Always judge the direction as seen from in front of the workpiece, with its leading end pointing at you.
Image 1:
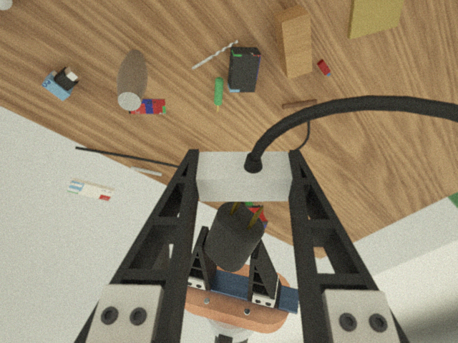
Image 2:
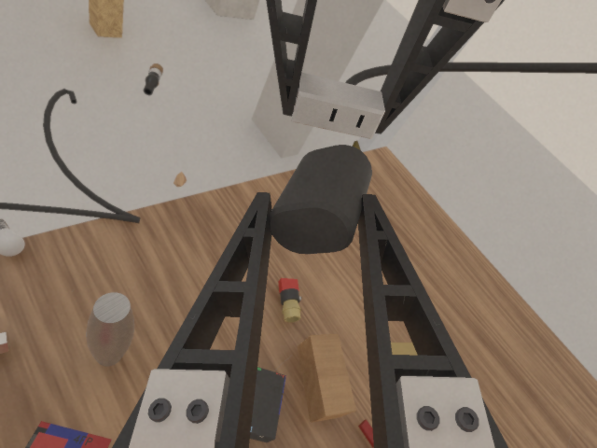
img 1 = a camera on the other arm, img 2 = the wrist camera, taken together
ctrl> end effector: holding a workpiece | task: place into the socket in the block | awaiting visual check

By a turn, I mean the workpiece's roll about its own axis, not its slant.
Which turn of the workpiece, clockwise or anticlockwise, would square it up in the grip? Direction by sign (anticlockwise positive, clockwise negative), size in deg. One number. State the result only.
23
